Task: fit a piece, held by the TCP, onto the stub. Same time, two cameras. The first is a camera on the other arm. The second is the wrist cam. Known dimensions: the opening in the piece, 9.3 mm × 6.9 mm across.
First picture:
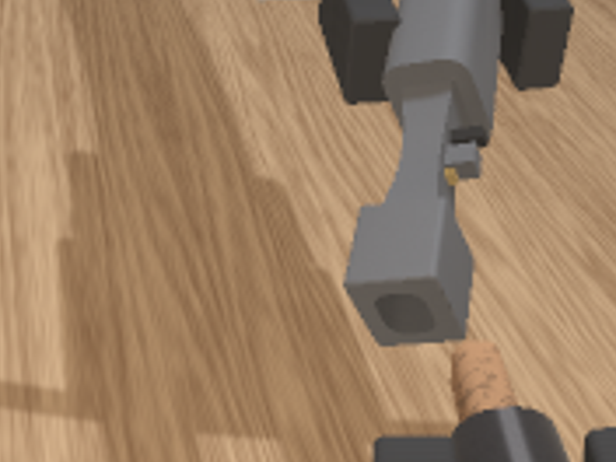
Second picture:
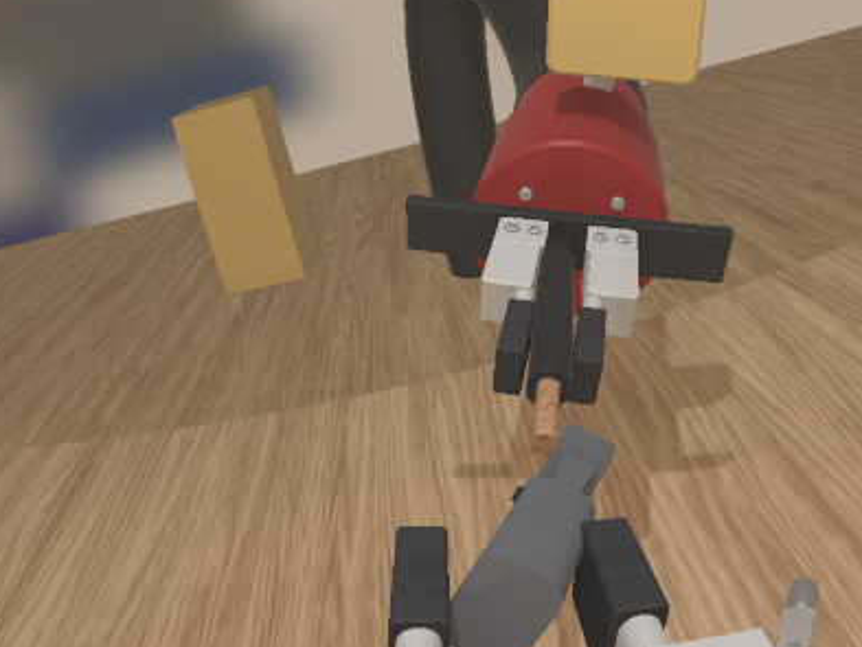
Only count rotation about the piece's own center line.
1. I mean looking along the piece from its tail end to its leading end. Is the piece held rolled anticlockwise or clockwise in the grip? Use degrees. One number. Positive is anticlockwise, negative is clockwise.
-25.5

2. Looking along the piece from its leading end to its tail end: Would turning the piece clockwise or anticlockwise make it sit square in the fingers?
Clockwise
